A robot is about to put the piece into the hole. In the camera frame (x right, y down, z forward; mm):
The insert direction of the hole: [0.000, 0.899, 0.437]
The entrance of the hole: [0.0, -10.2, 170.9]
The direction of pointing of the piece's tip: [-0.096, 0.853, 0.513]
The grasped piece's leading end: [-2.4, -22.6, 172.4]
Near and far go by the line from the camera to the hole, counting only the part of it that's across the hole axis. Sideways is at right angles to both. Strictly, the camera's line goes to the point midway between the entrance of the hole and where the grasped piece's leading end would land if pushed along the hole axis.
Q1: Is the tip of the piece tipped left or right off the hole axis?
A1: Left

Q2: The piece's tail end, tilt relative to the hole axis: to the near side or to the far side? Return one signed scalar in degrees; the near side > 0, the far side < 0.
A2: +5.2

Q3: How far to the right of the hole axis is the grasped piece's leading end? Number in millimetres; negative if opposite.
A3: -2

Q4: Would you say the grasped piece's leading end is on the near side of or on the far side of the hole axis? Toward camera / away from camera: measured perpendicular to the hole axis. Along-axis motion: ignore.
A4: Far side
